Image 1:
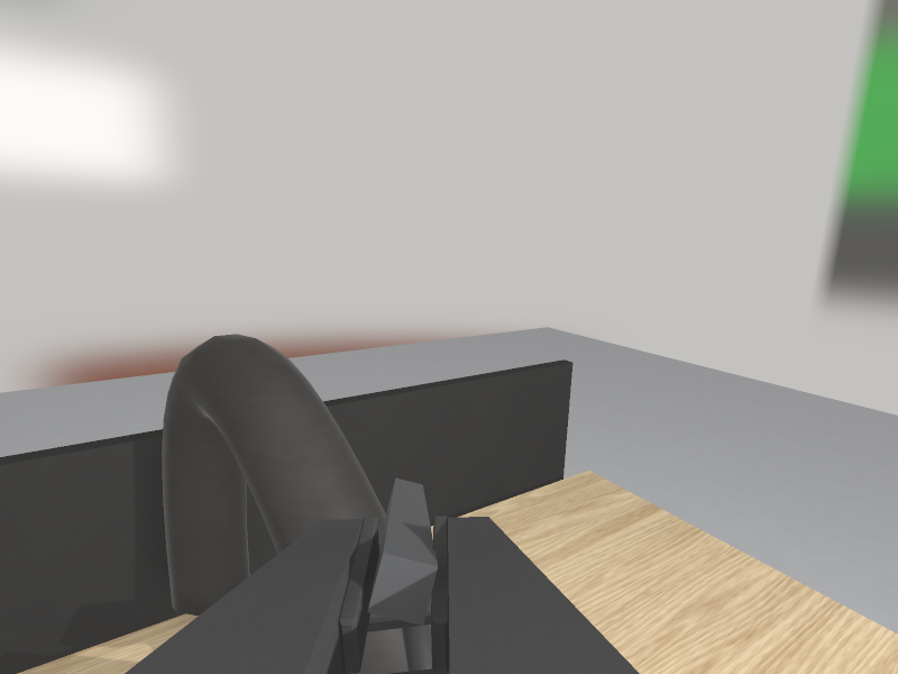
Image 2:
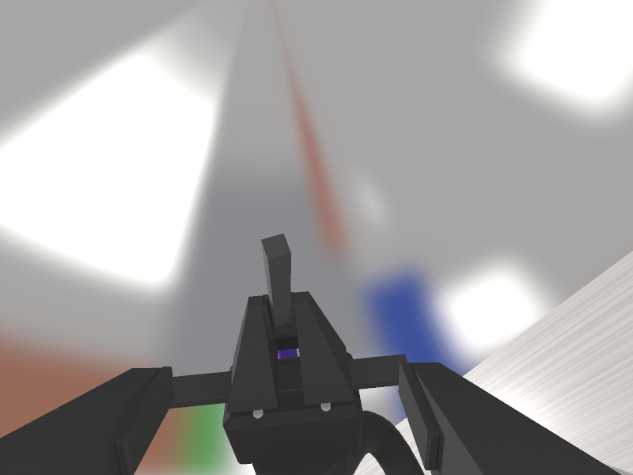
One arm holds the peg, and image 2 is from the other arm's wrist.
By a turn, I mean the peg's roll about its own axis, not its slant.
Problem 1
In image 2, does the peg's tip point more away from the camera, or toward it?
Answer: toward
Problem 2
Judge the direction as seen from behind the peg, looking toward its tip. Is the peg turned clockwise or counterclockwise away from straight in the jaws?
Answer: clockwise
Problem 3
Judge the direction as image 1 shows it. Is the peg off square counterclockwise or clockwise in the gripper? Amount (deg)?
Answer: clockwise, 16 degrees
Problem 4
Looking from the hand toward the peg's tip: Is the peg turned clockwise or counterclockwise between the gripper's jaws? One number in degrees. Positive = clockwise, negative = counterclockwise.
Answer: 16
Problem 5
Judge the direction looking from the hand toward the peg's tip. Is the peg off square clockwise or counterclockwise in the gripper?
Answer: clockwise
